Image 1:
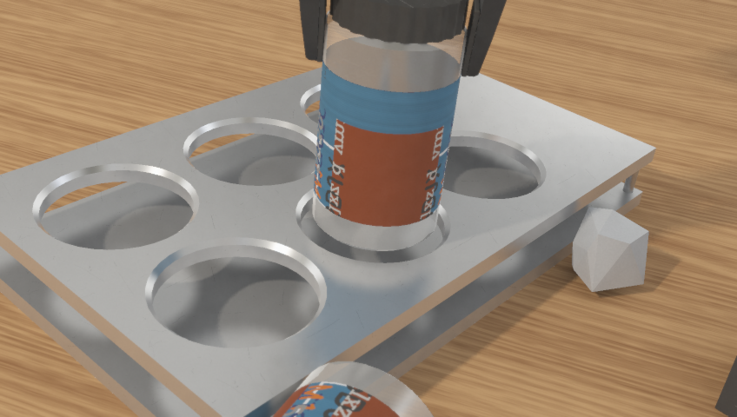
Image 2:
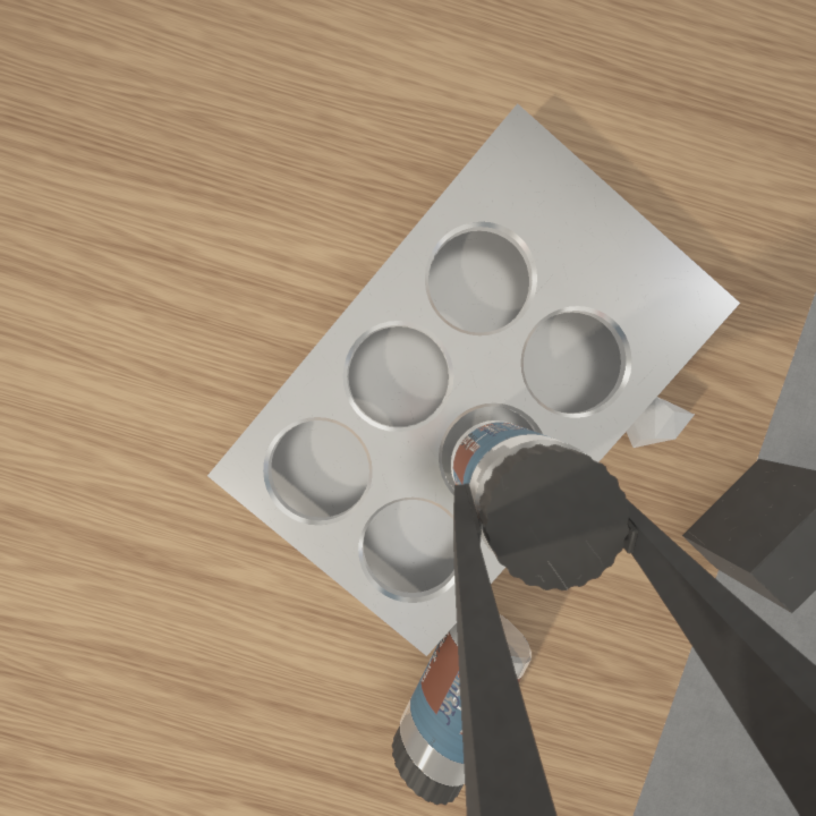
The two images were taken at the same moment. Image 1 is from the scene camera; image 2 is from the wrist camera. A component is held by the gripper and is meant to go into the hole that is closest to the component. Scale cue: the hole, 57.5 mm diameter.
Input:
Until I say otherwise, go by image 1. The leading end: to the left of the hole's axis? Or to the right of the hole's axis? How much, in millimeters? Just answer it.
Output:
right, 0.4 mm

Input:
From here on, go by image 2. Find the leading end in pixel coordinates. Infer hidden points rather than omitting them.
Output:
[494, 463]

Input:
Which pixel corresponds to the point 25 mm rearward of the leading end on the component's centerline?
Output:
[505, 473]

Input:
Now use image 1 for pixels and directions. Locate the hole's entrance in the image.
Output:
[373, 217]

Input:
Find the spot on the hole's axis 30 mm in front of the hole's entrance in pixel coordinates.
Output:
[381, 150]

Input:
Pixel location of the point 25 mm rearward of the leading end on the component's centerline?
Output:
[380, 162]

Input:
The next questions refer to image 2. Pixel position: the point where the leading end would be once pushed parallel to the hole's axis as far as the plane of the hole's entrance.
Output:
[493, 463]

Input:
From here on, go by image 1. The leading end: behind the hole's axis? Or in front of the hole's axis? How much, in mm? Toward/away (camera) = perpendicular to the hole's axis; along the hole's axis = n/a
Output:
in front, 3.1 mm

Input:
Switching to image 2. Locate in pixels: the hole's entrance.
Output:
[493, 457]

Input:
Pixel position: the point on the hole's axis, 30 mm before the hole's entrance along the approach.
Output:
[506, 468]

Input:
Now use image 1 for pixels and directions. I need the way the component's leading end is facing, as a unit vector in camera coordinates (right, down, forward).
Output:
[-0.10, 0.84, 0.54]

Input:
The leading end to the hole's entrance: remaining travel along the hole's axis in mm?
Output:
1.6 mm

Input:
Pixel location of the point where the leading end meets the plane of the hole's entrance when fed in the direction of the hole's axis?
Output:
[373, 221]

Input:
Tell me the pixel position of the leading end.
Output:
[374, 217]

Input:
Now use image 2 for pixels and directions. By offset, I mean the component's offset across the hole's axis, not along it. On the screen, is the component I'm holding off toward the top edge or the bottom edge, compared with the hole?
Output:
bottom
